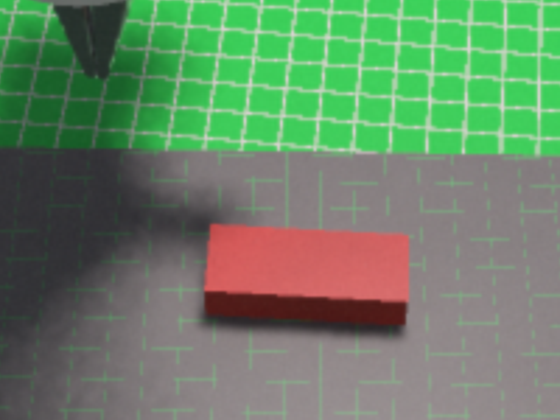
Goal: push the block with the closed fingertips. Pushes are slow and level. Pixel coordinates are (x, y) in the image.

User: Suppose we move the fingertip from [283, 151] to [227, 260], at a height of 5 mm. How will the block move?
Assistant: It slides, and turns counterclockwise by about 20° (seen from above).
